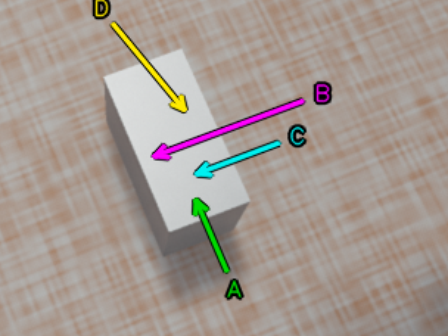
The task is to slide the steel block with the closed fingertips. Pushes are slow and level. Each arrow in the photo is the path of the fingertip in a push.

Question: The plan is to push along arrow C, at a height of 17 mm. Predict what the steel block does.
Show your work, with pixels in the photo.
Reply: The push goes from (278, 143) to (197, 173).
In the photo, it goes mostly left.
The center of mass is at (171, 157).
The push's line passes below the center of mass.
Pushing left, below the center of mass, turns it clockwise.
Answer: It slides, and turns clockwise by about 25° (seen from above).
